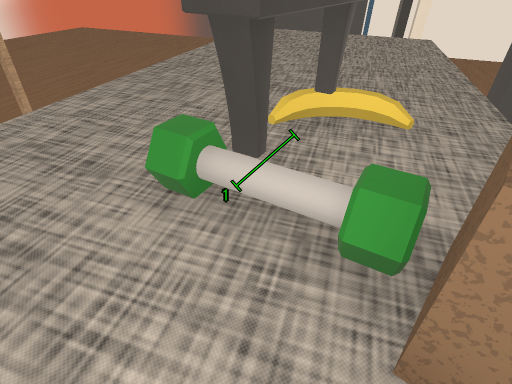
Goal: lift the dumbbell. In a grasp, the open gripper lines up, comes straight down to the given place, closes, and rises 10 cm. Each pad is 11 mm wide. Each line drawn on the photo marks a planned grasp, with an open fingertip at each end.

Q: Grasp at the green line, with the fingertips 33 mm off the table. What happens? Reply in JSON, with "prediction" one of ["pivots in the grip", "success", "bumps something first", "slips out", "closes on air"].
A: {"prediction": "slips out"}
